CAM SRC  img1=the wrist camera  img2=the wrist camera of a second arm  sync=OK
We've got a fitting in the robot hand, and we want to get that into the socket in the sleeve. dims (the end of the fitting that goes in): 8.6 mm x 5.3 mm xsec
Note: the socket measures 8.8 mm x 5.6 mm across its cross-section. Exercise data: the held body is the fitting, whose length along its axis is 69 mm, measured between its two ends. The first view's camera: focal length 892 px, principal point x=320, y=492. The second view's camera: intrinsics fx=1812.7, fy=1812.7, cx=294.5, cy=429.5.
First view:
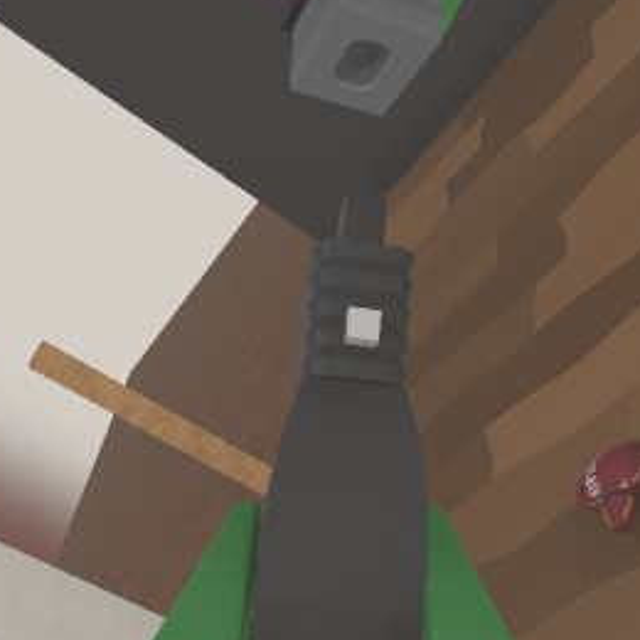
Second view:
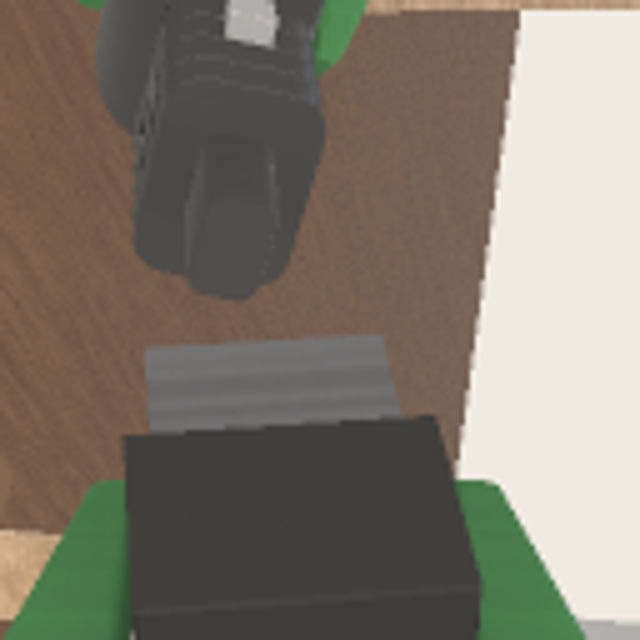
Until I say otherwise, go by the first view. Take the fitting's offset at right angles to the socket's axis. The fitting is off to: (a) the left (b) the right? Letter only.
b
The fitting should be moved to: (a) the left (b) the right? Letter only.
a
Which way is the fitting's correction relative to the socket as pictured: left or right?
Left
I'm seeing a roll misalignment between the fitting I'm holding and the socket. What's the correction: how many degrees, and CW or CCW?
15° CW
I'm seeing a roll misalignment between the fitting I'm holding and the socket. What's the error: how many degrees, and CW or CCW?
15° CCW
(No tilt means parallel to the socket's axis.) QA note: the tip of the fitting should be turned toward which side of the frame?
Left
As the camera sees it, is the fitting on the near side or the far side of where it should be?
the near side
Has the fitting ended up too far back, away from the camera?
No
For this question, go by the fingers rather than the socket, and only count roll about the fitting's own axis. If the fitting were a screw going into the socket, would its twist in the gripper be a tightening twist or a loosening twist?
It would be a tightening twist of 8 degrees.
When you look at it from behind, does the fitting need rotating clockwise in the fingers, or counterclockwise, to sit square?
counterclockwise
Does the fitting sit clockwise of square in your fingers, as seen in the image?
Yes
